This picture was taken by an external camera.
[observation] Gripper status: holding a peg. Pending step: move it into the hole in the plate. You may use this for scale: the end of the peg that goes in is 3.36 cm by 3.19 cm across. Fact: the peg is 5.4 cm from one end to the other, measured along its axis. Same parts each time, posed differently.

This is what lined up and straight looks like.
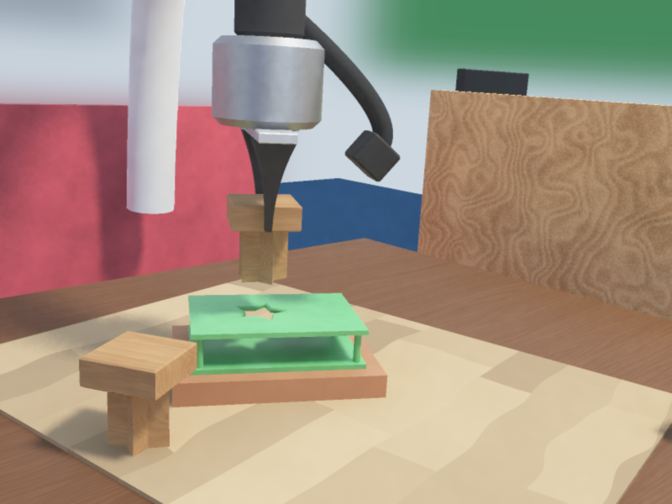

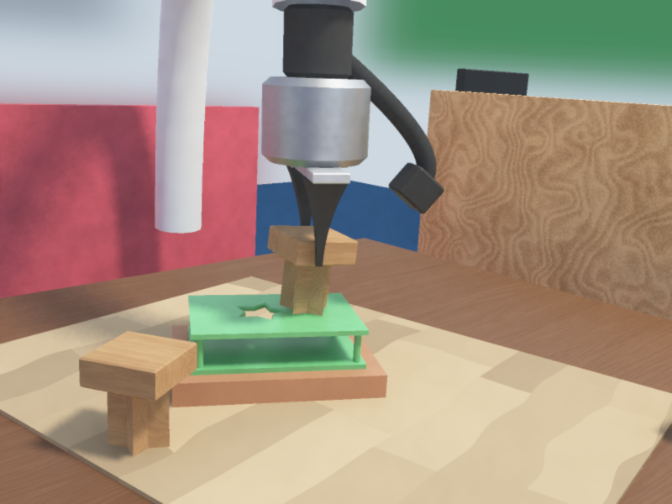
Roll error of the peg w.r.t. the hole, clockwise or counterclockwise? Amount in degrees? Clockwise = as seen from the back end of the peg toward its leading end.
counterclockwise, 17°
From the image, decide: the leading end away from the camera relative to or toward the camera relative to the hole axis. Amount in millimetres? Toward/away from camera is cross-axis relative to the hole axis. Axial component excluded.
away, 4.5 mm
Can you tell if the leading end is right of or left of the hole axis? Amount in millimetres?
right, 30.6 mm
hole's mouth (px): [260, 311]

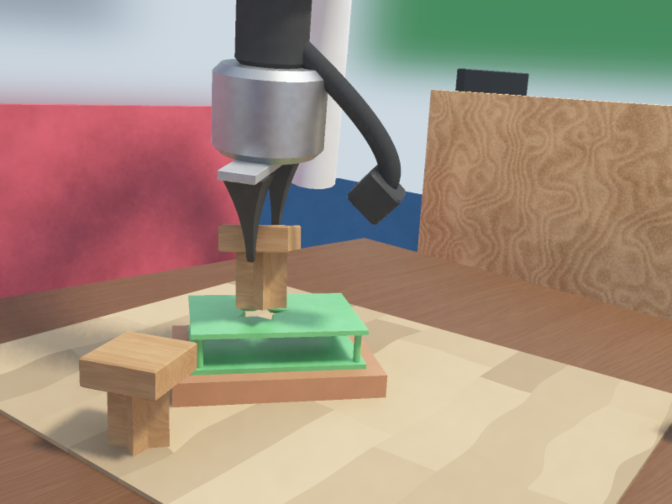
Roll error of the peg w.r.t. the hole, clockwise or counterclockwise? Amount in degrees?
clockwise, 20°
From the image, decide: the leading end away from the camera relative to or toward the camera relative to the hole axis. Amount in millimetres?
toward, 18.8 mm
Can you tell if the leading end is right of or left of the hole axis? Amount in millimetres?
right, 0.3 mm
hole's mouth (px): [260, 311]

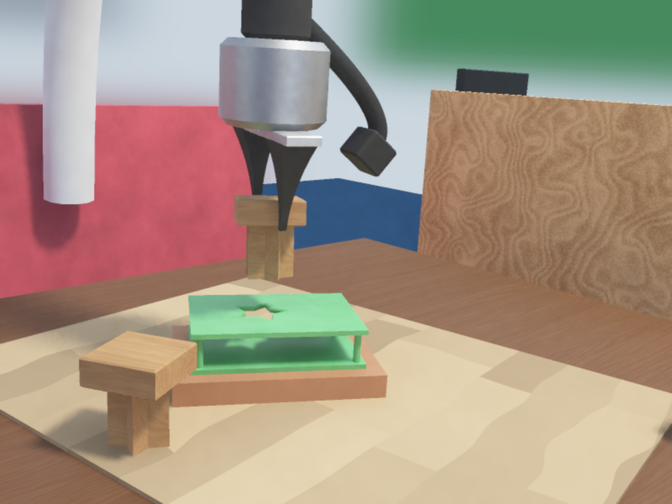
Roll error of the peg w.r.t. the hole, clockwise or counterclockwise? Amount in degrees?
clockwise, 2°
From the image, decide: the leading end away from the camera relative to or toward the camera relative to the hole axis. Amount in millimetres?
away, 4.0 mm
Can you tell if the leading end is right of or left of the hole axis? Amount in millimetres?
right, 4.5 mm
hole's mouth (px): [260, 311]

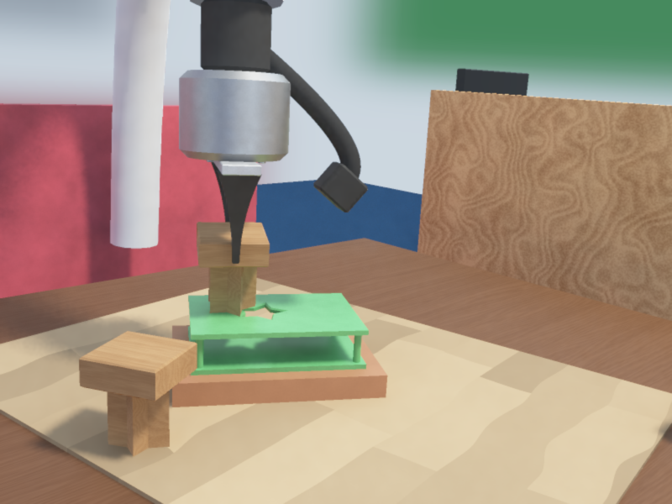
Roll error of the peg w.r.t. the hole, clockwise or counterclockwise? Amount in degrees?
0°
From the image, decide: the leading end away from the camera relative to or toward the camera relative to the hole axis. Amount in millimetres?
away, 3.3 mm
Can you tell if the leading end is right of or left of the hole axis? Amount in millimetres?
left, 20.7 mm
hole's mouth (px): [260, 311]

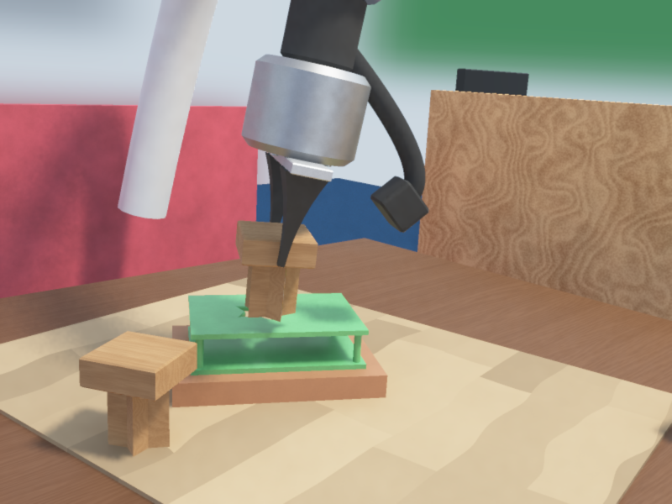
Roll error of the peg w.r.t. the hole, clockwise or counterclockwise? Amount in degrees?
0°
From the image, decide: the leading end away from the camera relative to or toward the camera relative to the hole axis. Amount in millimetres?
toward, 32.3 mm
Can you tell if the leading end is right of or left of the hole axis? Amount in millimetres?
right, 5.6 mm
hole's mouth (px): [260, 311]

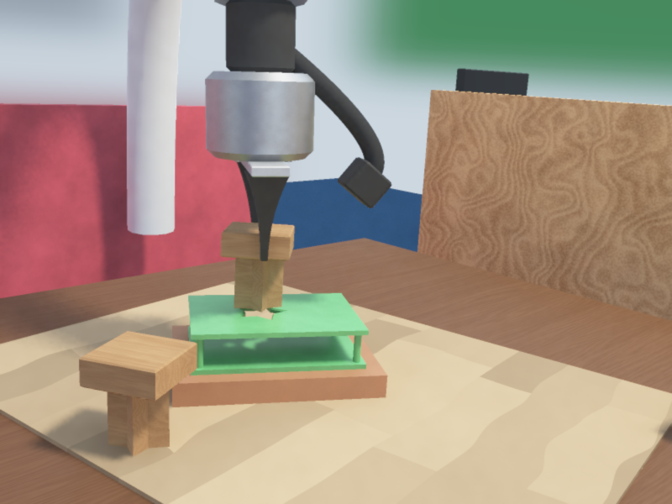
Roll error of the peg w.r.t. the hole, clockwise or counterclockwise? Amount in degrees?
clockwise, 13°
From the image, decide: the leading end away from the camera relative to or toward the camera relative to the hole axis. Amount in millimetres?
away, 3.8 mm
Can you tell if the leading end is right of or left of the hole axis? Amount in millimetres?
left, 2.6 mm
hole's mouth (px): [260, 311]

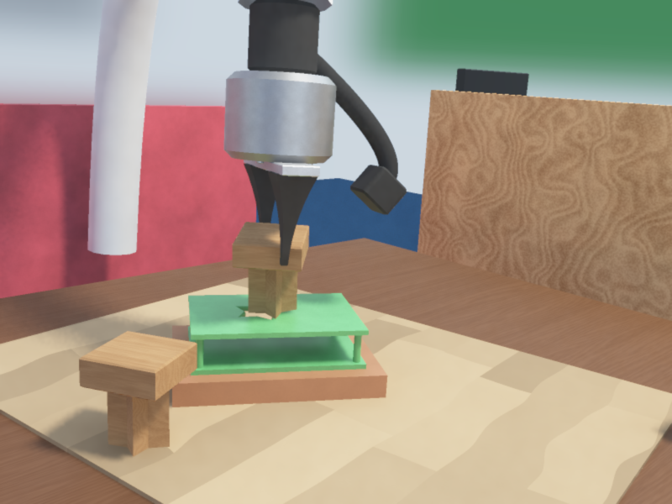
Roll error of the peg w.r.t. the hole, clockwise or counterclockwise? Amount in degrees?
clockwise, 16°
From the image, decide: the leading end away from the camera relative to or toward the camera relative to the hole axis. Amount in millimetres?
away, 0.8 mm
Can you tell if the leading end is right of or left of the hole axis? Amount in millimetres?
right, 7.8 mm
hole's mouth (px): [260, 311]
